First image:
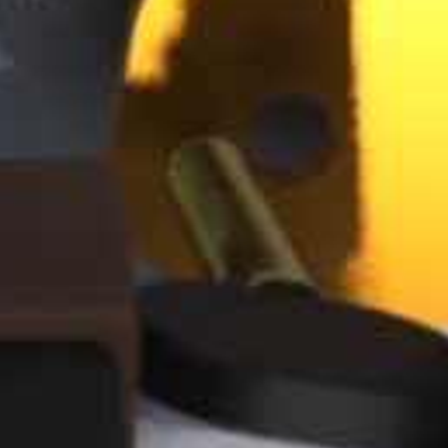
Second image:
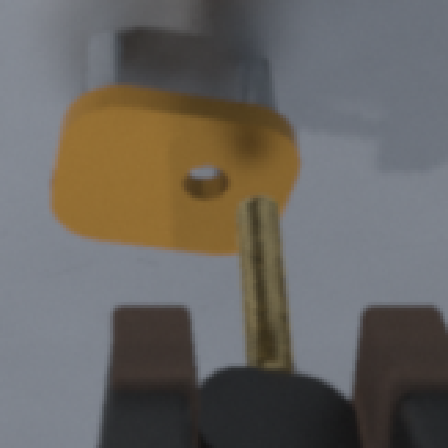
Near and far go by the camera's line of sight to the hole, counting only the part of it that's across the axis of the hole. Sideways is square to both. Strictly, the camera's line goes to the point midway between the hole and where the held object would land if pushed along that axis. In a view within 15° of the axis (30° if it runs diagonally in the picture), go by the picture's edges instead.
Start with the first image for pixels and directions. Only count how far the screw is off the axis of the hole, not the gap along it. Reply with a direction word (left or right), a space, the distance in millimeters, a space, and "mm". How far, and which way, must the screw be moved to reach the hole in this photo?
right 6 mm
